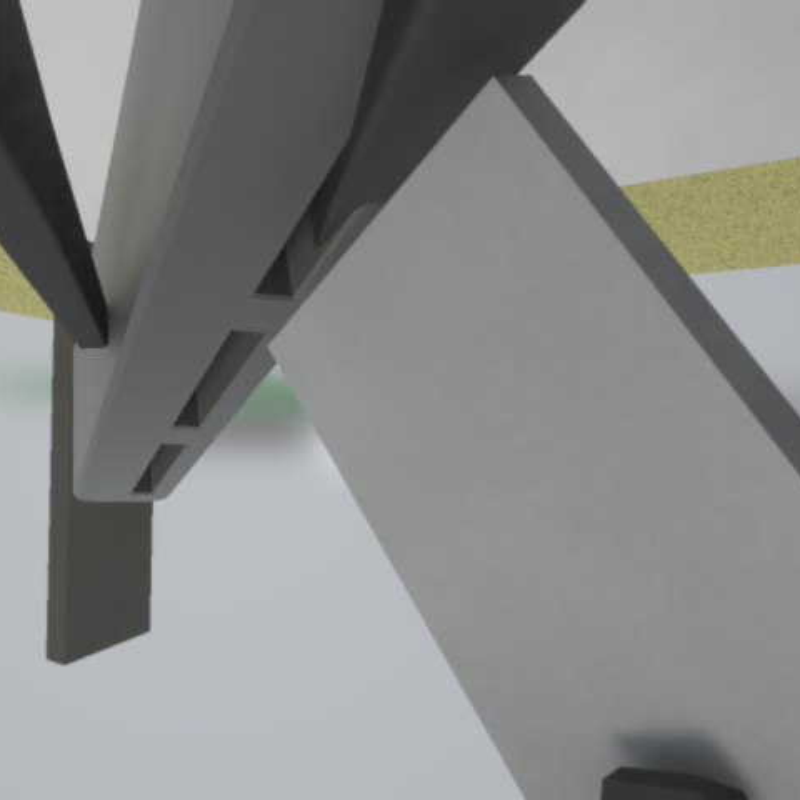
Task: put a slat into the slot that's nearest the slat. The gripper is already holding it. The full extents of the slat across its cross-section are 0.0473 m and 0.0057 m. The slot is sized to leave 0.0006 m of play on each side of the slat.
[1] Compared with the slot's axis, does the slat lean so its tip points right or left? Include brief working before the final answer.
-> Tip at (367, 241)
50 mm back along its center line: (613, 623)
If it were straight, that would be at (459, 681)
The difference has a component of 181.2 px right
At about 11.12 px/mm, that's 181.2 / 11.12 = 16.3 mm
Its rear end leans asin(16.3 / 50) = 19° that way, so its tip points left
Answer: Left
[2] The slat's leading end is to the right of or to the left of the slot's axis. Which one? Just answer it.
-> Right
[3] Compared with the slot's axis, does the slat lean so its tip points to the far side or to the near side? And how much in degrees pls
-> Near side, 14 degrees
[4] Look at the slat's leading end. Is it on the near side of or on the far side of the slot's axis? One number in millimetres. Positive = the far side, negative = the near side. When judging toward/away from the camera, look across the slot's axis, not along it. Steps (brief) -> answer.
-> Tip at (367, 241), slot at (339, 201)
Gap along the axis ≈ 11.2 mm
Pushed straight in, it lands at (352, 170)
Its miss has a component of 25.7 px to the near side
Scale that way ≈ 5.01 px/mm
Offset = 25.7 / 5.01 = 5.1 mm
Answer: -5.1
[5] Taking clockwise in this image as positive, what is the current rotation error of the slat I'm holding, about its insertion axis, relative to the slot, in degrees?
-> +5°
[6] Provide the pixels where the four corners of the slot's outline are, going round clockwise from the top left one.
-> (418, 34), (475, 48), (293, 299), (255, 296)
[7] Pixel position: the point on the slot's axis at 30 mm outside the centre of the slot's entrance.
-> (378, 400)
